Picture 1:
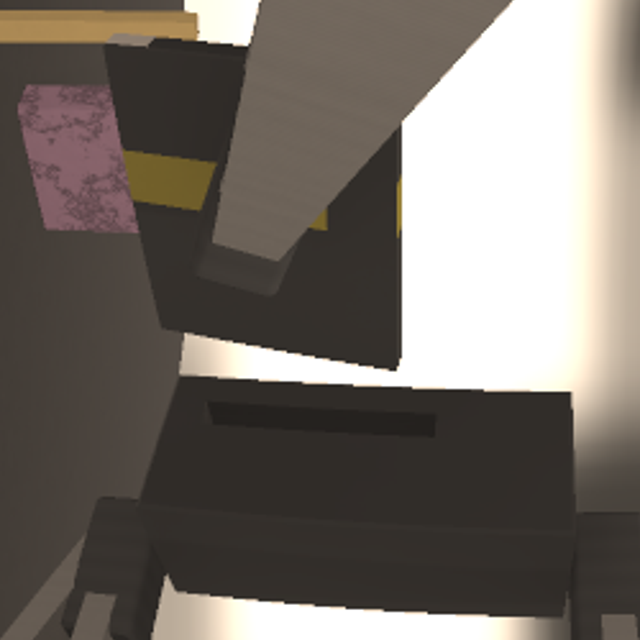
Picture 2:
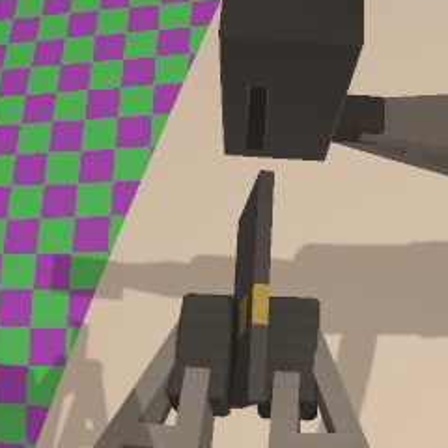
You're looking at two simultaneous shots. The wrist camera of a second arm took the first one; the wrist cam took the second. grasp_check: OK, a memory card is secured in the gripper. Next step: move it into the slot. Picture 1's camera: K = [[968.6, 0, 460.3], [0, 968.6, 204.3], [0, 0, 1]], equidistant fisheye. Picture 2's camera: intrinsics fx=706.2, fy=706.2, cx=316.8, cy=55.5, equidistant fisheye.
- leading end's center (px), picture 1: (278, 344)
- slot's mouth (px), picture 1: (316, 419)
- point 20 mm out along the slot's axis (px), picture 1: (291, 280)
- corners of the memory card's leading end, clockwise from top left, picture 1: (169, 315), (401, 357), (396, 373), (161, 329)
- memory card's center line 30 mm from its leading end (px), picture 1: (248, 73)
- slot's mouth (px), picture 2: (256, 121)
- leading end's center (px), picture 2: (254, 198)
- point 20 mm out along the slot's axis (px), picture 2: (248, 244)
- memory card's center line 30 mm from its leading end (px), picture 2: (244, 392)
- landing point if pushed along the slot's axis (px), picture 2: (259, 127)
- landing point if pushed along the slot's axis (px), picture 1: (294, 421)
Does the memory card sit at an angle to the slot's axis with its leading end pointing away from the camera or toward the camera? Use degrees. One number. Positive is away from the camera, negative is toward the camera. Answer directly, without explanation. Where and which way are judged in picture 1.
+1
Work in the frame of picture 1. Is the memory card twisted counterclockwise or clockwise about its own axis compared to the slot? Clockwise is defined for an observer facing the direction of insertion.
clockwise
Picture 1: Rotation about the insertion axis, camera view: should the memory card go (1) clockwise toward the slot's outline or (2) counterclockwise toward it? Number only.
2
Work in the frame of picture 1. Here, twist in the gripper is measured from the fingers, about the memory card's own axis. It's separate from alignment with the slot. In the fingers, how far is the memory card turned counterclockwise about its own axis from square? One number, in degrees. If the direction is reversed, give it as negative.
-14
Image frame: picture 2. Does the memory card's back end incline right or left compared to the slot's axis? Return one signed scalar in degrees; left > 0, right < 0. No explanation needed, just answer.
0
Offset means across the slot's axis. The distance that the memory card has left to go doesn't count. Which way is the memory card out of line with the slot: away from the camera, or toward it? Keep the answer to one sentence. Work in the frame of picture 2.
It is out of line away from the camera.
